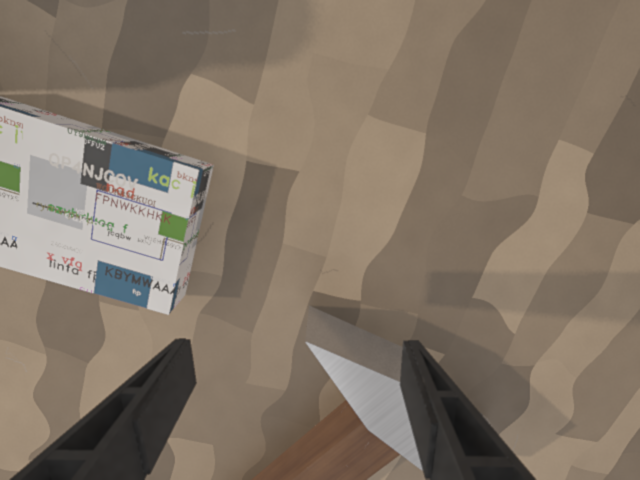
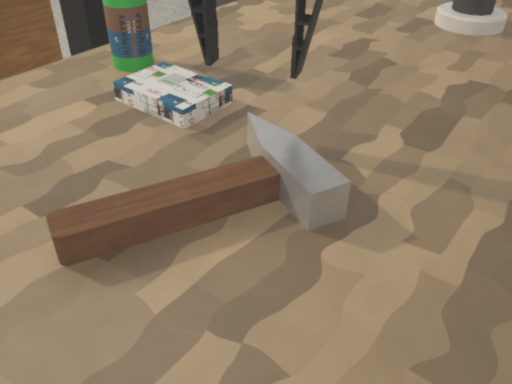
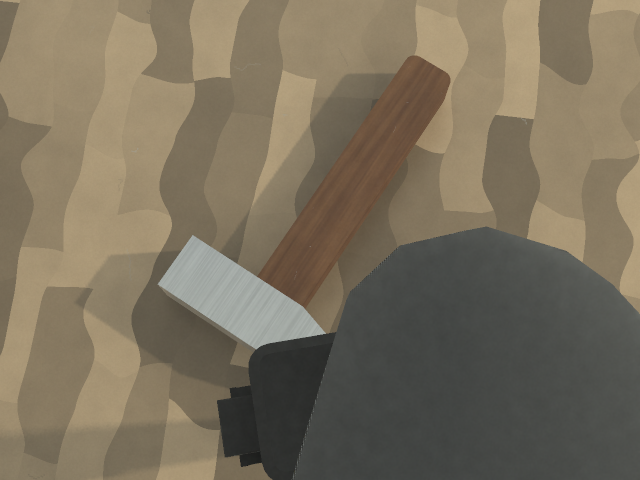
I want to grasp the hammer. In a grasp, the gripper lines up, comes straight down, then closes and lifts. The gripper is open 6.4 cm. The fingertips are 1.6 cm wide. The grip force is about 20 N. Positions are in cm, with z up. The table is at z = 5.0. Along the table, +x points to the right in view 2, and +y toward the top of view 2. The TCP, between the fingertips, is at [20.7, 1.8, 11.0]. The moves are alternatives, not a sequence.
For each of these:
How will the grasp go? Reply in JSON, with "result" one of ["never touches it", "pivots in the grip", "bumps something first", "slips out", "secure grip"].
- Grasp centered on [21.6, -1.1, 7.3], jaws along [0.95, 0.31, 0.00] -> {"result": "pivots in the grip"}
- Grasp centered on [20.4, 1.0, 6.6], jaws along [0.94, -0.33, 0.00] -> {"result": "slips out"}
